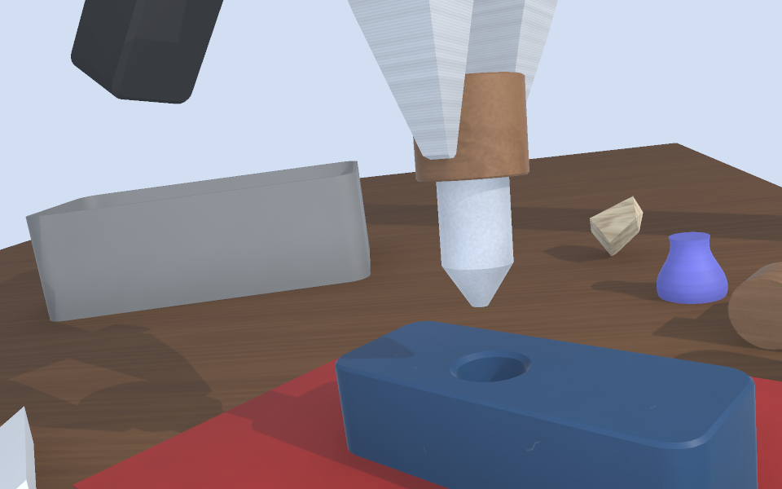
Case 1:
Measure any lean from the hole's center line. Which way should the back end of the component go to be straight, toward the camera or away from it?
Toward the camera, by 5°.

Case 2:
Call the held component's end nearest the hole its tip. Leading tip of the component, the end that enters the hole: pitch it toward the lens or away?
Away

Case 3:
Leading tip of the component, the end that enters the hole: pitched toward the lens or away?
Toward the lens

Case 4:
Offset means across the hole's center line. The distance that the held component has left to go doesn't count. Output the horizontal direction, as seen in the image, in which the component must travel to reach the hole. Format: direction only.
right

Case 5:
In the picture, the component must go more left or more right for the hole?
More right

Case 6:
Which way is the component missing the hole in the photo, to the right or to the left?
It's missing it to the left.

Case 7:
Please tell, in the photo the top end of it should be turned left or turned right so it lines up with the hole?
left

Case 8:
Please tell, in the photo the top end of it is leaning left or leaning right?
right
